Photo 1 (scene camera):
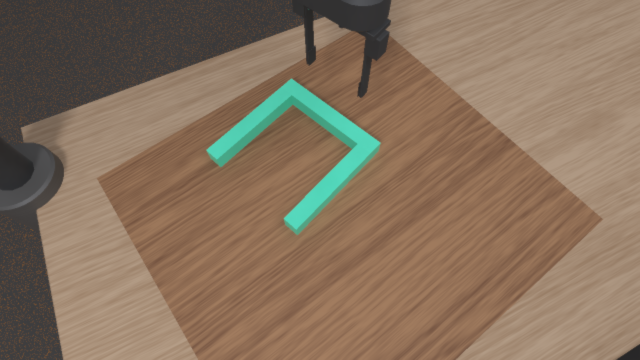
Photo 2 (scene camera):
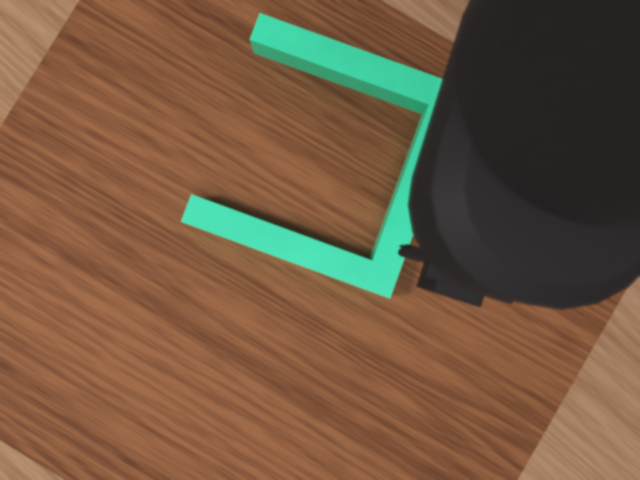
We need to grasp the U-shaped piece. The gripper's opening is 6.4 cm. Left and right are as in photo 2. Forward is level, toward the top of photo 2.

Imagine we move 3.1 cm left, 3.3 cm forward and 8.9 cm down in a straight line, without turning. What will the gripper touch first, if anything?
Nothing
